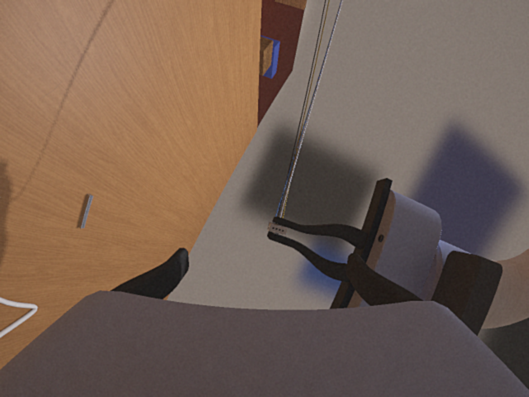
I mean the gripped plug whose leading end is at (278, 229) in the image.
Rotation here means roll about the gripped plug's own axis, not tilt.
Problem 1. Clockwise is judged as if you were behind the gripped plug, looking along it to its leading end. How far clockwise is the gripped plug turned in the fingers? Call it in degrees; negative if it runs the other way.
6
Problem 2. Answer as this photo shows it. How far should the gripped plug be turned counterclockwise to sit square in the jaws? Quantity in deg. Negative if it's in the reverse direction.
-6
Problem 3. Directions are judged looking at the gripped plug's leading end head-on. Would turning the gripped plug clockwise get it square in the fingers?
Yes
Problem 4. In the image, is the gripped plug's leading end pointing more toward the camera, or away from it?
Toward
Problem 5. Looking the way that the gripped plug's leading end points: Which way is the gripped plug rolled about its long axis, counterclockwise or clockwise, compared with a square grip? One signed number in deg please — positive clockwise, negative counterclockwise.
6
